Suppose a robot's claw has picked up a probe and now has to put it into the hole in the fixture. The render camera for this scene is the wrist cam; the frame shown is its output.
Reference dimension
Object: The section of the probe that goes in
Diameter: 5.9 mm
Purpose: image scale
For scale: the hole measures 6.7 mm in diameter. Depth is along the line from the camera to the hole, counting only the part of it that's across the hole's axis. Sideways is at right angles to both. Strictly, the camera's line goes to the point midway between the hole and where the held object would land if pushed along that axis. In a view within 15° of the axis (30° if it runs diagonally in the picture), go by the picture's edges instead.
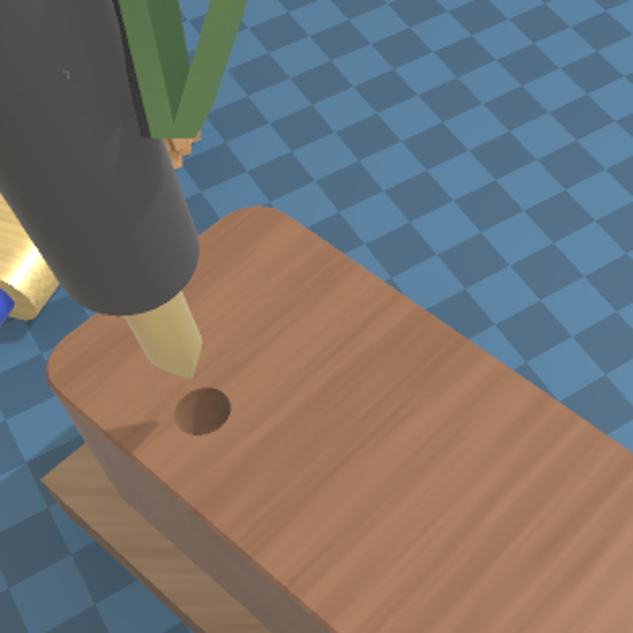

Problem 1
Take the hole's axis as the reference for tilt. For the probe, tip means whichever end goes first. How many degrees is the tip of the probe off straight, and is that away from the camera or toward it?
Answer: 13.1°, away from the camera
